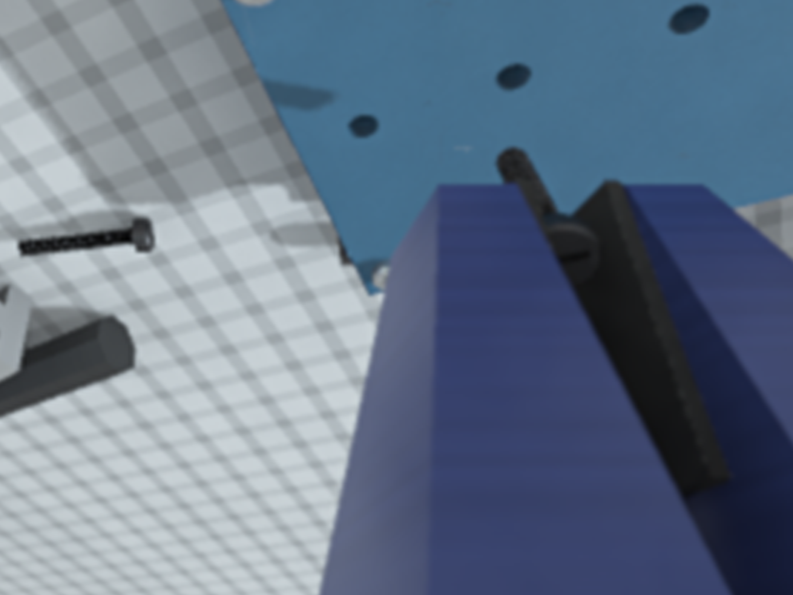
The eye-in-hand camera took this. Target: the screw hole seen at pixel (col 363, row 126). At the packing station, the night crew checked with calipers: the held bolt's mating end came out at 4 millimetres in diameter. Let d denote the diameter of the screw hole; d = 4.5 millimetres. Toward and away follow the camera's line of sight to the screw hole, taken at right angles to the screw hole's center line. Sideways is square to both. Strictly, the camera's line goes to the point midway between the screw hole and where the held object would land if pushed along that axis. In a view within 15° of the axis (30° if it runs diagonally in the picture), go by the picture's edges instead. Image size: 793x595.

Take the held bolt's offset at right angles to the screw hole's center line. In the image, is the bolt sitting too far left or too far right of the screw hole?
Right

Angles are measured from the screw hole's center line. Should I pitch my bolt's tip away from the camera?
No.
